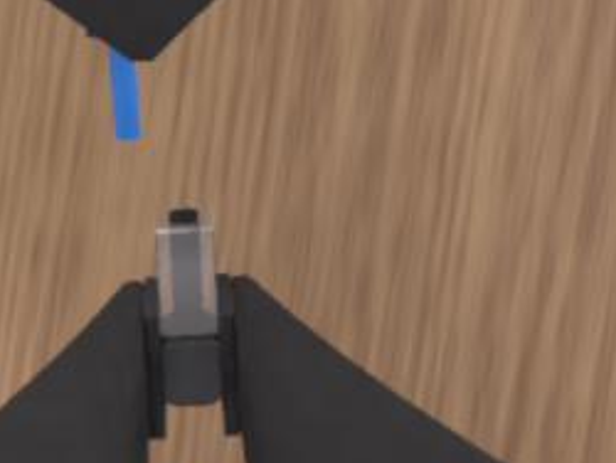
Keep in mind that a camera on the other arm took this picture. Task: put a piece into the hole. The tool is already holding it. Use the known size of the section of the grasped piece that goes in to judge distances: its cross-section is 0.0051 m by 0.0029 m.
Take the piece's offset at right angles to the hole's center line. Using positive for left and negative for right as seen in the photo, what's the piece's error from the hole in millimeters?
+6.0 mm

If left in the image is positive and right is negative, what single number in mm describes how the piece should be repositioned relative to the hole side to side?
-6.0 mm
